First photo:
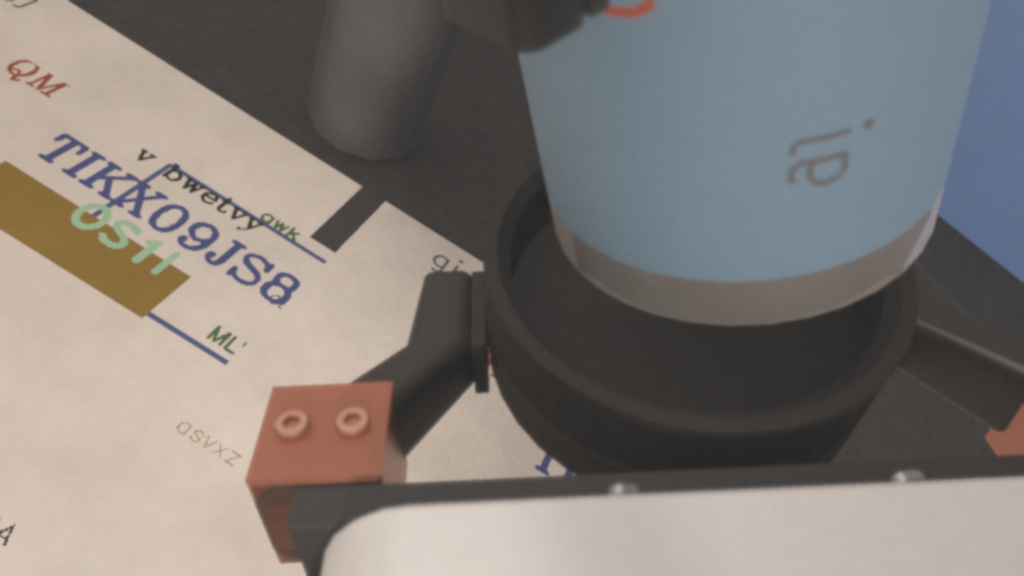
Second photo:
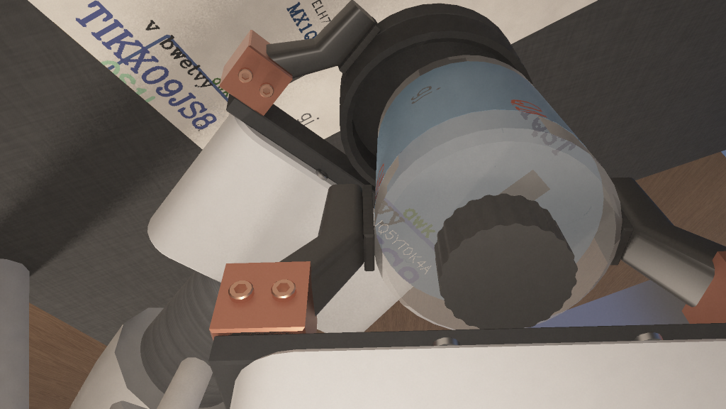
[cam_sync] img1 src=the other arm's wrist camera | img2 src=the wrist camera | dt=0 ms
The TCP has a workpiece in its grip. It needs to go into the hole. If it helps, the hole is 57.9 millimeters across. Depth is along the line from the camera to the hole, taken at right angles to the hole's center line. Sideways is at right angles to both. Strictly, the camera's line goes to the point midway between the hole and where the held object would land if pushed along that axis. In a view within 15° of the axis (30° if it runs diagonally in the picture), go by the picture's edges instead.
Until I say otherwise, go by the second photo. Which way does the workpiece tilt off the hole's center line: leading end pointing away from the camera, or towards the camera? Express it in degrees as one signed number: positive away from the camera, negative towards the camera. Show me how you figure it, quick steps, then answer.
If it were straight, the workpiece would be seen about 35° from end-on
It's seen about 23° from end-on
Its back end leans 35 - 23 = 12° towards the camera, so its leading end points away from the camera
So: +12
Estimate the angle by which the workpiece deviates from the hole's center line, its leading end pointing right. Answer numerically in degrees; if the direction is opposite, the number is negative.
0
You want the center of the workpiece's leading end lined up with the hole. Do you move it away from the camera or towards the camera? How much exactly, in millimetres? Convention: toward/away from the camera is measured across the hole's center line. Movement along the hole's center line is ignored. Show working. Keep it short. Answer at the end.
The second photo: leading end at (460, 137), hole at (437, 126)
The first photo: leading end at (731, 203), hole at (693, 246)
Let g be the gap along the axis, d the offset away from the second photo's camera, and s the offset to the right in the second photo
s ≈ 6.2 mm
In the second photo it looks 5.6 mm out along the axis: 0.55 g + 0.83 d - 0.03 s = 5.6
In the first photo it looks 7.9 mm out along the axis: 0.72 g - 0.09 d + 0.69 s = 7.9
Solving: g = 5.5 mm, d = 3.4 mm
So: Towards, 3.4 mm
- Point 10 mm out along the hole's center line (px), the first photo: (705, 198)
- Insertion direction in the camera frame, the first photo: [0.01, 0.66, 0.75]
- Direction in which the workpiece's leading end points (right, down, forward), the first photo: [0.20, 0.71, 0.67]
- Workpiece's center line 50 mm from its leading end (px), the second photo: (485, 213)
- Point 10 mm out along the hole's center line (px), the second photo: (441, 142)
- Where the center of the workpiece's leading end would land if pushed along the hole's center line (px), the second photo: (457, 128)
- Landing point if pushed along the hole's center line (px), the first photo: (724, 228)
